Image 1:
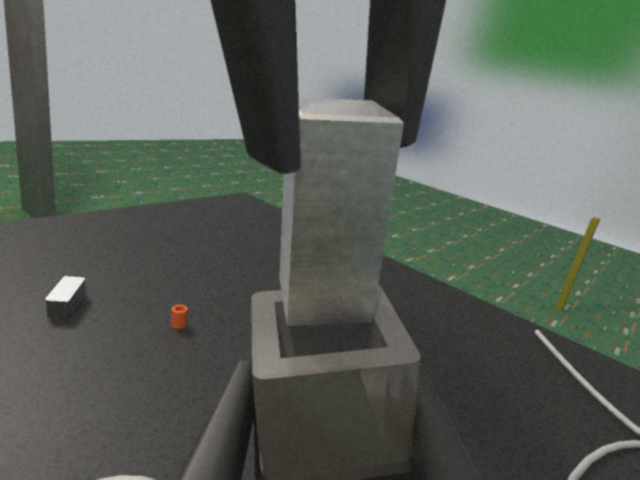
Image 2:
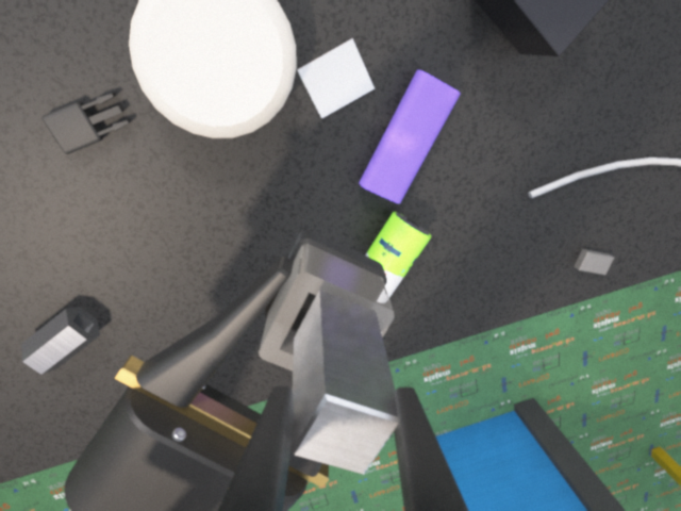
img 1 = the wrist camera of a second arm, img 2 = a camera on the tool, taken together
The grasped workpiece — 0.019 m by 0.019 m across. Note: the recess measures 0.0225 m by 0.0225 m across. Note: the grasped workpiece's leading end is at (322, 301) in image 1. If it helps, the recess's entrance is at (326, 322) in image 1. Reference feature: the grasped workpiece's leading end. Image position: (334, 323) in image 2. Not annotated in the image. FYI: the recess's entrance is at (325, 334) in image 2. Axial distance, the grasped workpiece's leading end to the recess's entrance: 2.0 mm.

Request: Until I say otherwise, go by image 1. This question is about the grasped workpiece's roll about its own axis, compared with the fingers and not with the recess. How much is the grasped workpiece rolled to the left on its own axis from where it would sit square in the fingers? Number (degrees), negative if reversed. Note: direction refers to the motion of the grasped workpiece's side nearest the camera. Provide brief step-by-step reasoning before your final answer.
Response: Across its tip, its midline runs from (286, 302) to (358, 300)
Square in the fingers, that would run from (291, 312) to (350, 291)
So it's rolled about 26° to the left
Answer: 26
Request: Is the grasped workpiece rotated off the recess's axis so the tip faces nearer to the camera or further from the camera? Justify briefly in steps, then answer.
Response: If it were straight, the grasped workpiece would be seen about 59° from end-on
It's seen about 56° from end-on
Its back end leans 59 - 56 = 3° nearer to the camera, so its tip points further from the camera
Answer: further
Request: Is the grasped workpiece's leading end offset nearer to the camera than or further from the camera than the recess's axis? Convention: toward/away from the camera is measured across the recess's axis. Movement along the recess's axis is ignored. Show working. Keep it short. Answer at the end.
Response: Image 1: tip at (322, 301), recess at (326, 322)
Image 2: tip at (334, 323), recess at (325, 334)
Let g be the gap along the axis, d the offset away from image 1's camera, and s the offset to the right in image 1
s ≈ -0.8 mm
In image 1 it looks 4.9 mm out along the axis: 0.83 g + 0.55 d = 4.9
In image 2 it looks -3.6 mm out along the axis: 0.5 g - 0.71 d + 0.5 s = -3.6
Solving: g = 2.0 mm, d = 5.9 mm
Answer: further
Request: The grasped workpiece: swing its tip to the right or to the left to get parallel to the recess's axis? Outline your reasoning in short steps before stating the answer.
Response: Tip at (322, 301)
30 mm back along its center line: (333, 182)
If it were straight, that would be at (321, 178)
The difference has a component of 12.7 px to the right
At about 4.75 px/mm, that's 12.7 / 4.75 = 2.7 mm
Its back end leans asin(2.7 / 30) = 5° that way, so its tip points to the left
Answer: right
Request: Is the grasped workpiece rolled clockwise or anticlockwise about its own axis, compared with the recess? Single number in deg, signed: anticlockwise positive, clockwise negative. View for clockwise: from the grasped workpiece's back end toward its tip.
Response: 1
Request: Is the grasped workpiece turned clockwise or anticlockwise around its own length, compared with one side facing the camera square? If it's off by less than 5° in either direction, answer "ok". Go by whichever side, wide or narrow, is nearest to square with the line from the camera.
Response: anticlockwise
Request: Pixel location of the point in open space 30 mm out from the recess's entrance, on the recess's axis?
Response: (325, 196)
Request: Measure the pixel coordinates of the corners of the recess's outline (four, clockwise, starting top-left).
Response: (274, 301), (362, 293), (388, 347), (280, 358)
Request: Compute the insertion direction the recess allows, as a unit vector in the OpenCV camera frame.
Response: [0.01, 0.92, 0.38]
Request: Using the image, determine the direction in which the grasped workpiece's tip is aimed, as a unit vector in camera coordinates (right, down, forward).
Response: [-0.08, 0.89, 0.44]
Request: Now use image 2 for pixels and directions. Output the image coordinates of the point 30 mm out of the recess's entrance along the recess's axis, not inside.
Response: (326, 393)
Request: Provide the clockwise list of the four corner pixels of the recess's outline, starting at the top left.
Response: (309, 292), (373, 320), (341, 374), (279, 349)
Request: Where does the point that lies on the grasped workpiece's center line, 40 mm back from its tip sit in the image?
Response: (344, 420)
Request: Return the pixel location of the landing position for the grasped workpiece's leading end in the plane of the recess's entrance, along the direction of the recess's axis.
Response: (334, 320)
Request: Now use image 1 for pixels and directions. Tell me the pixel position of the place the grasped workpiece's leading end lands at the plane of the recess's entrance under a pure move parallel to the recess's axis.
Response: (322, 308)
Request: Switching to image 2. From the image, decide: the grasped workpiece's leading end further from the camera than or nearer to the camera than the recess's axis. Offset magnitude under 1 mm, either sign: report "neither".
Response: nearer
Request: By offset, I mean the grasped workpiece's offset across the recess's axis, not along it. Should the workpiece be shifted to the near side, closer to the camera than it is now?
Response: No
